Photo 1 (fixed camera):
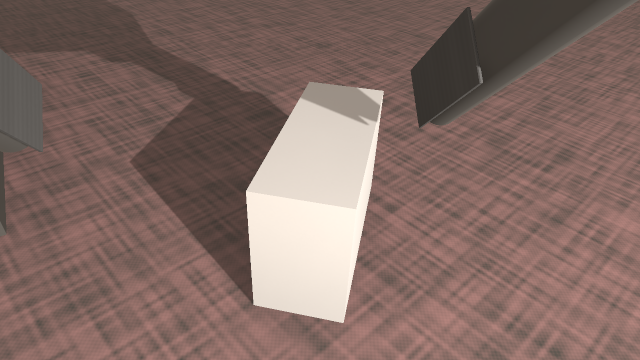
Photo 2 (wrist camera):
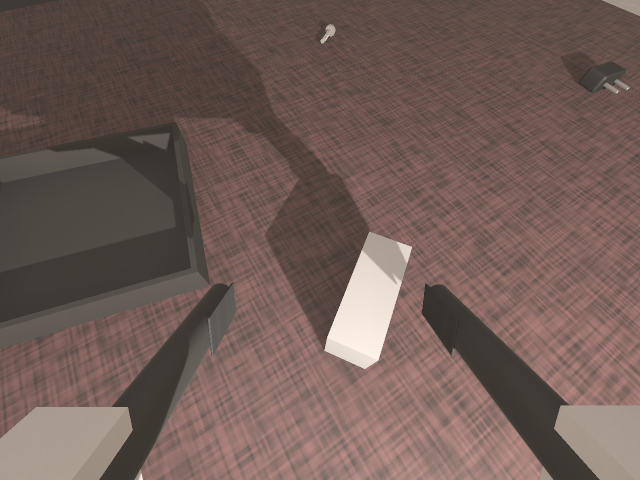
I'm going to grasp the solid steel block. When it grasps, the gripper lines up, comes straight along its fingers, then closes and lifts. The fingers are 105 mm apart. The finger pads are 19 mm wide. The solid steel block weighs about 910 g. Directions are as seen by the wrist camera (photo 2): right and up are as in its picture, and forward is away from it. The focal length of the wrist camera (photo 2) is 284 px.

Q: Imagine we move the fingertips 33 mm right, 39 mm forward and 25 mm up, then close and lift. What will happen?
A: It swings in the fingers, since they grip too far from its center of mass.

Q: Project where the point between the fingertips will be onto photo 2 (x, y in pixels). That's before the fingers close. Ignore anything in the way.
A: (375, 250)

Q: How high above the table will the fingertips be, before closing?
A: 44 mm
